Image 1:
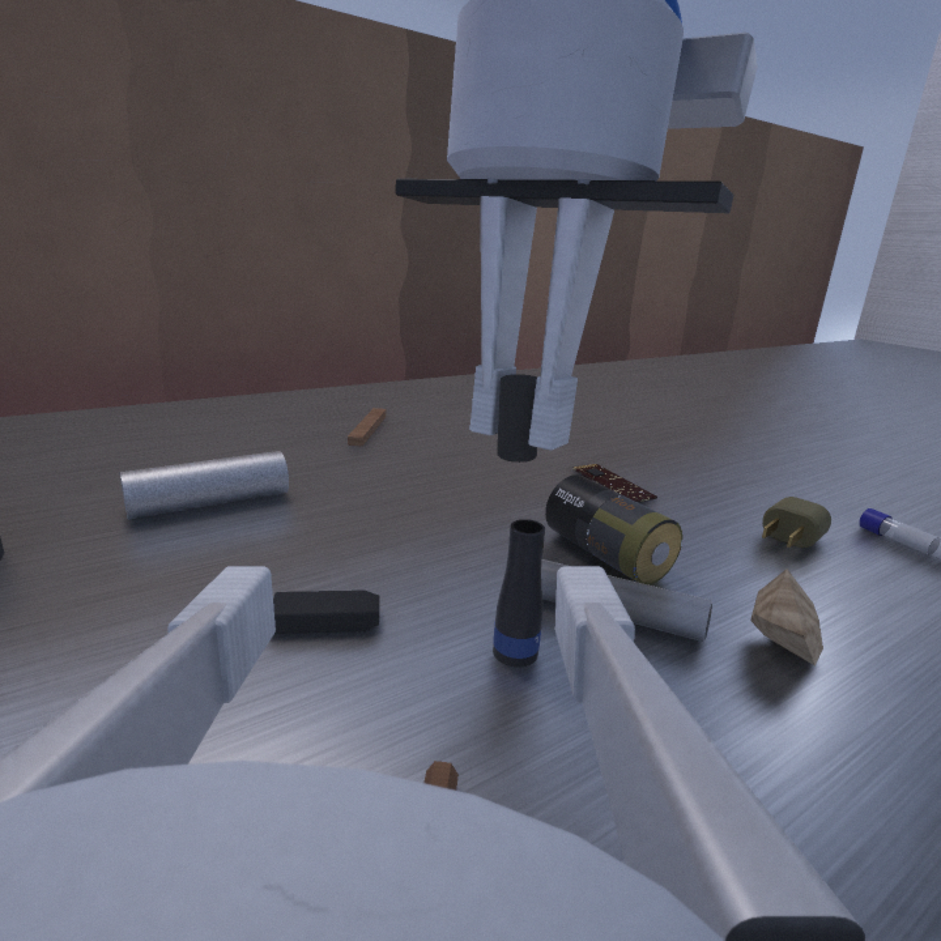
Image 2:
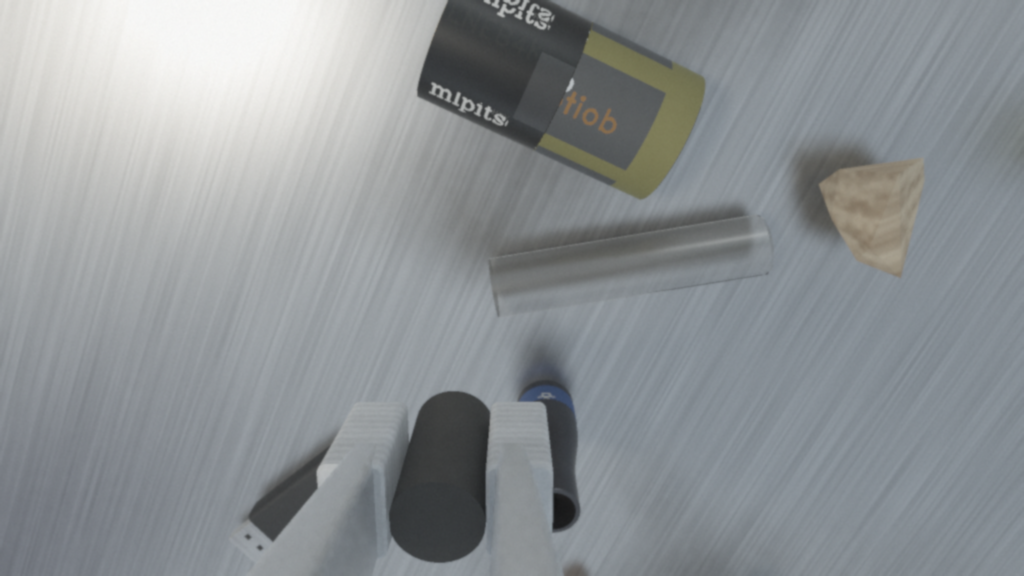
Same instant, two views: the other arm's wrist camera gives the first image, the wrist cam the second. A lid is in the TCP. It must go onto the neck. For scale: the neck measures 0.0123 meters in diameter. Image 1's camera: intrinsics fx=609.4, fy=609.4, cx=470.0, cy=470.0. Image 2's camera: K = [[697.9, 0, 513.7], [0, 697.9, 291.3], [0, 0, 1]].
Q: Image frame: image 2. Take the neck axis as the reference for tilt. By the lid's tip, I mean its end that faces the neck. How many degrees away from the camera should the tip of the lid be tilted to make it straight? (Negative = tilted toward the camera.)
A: 2°
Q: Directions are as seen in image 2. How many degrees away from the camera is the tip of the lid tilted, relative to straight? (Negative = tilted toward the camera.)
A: -2°
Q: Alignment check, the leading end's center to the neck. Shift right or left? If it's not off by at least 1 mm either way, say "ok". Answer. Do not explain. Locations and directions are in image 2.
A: Right
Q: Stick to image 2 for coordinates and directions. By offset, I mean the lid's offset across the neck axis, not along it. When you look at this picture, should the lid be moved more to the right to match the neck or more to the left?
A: right
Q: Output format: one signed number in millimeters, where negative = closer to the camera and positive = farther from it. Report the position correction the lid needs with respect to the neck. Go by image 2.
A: 29.7
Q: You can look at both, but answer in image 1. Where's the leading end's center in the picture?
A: [516, 455]
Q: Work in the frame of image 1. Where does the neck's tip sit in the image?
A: [527, 526]
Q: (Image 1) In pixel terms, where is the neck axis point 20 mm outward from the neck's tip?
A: [533, 473]
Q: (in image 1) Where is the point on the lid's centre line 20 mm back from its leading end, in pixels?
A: [519, 406]
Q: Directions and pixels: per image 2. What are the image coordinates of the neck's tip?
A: [554, 511]
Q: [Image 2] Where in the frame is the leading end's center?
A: [455, 424]
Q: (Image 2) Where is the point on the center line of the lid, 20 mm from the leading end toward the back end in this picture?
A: [444, 483]
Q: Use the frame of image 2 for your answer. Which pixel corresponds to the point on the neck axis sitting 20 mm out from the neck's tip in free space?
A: [559, 570]
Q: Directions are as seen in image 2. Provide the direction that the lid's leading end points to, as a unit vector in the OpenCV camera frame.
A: [0.02, -0.34, 0.94]
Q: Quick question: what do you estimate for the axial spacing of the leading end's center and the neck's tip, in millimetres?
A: 13.1
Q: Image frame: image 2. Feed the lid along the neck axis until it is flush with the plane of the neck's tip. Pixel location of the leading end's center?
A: [459, 395]
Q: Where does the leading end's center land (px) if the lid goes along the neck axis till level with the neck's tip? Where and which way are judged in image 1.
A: [514, 485]
